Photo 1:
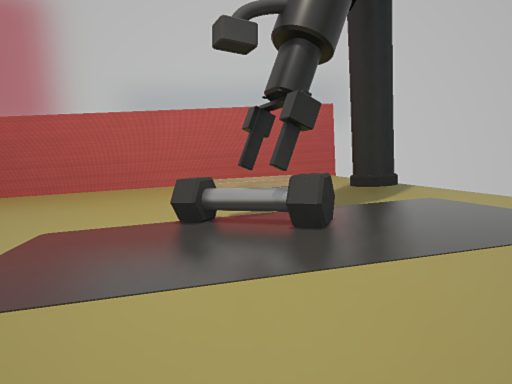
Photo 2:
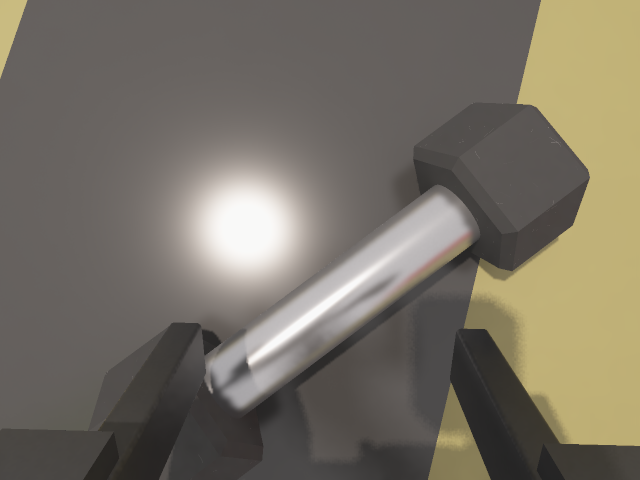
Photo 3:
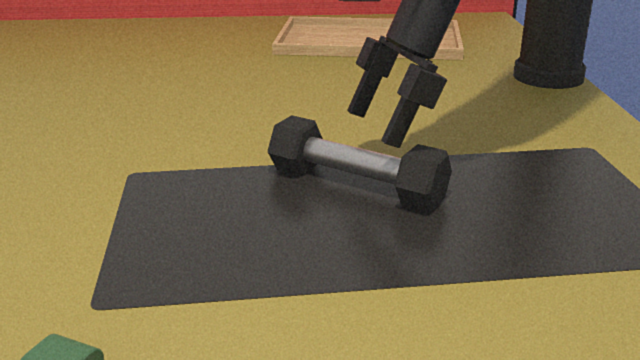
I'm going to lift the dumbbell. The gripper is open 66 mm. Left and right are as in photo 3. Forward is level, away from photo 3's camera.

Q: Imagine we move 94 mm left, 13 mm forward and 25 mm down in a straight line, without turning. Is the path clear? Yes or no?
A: No
